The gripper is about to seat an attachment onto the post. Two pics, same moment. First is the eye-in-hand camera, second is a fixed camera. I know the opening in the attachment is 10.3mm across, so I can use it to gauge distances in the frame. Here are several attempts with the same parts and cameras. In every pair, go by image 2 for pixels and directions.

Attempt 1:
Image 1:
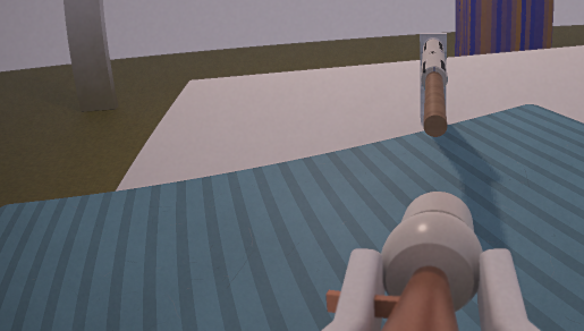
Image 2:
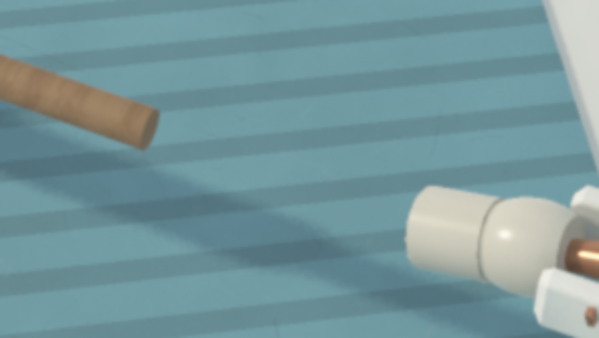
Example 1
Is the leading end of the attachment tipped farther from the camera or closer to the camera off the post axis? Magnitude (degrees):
17 deg farther
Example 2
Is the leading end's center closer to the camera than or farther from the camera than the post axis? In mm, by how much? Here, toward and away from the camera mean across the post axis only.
0.1 mm farther
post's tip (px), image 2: (149, 129)

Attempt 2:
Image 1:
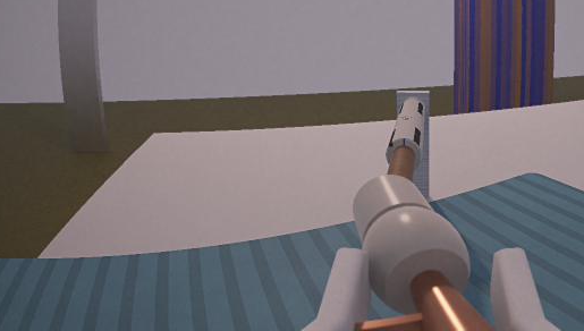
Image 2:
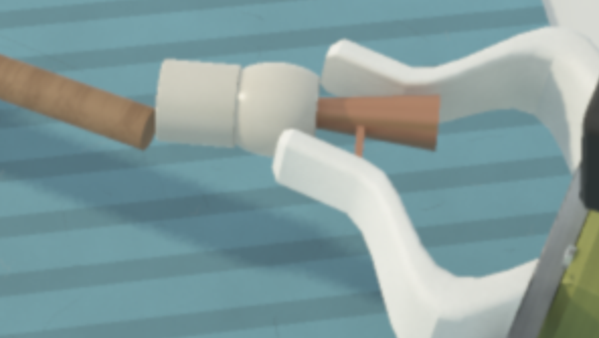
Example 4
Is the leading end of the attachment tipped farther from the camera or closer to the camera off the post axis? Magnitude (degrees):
11 deg closer
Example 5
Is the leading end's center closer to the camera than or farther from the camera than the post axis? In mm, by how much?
8.2 mm closer
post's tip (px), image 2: (149, 129)

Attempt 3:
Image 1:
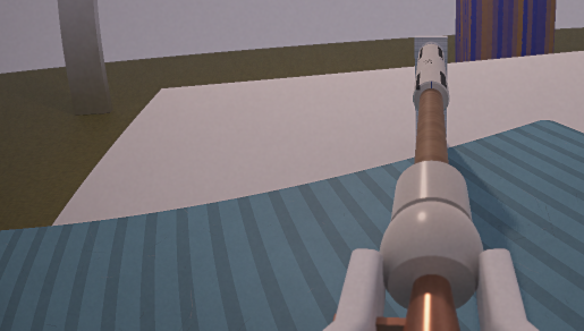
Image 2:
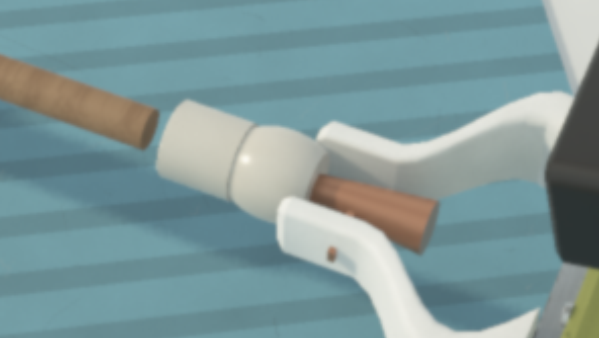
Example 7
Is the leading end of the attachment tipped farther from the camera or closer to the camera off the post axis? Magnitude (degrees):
0 deg
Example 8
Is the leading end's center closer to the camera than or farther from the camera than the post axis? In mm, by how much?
0.0 mm
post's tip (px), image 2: (149, 129)

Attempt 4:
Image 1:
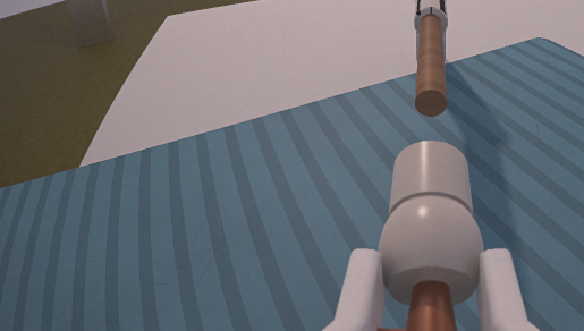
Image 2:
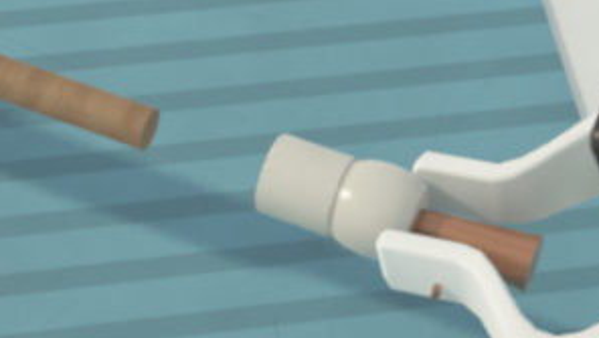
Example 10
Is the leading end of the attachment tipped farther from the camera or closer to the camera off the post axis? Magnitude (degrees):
0 deg
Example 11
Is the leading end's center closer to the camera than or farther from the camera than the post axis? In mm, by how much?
0.0 mm
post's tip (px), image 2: (149, 129)

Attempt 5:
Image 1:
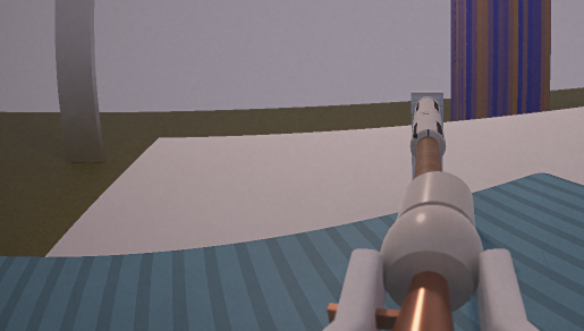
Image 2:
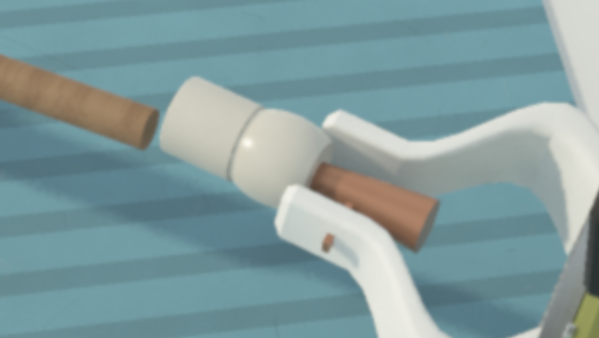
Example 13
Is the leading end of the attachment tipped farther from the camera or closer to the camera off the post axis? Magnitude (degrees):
0 deg
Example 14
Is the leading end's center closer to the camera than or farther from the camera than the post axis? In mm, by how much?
3.7 mm closer
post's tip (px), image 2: (149, 129)
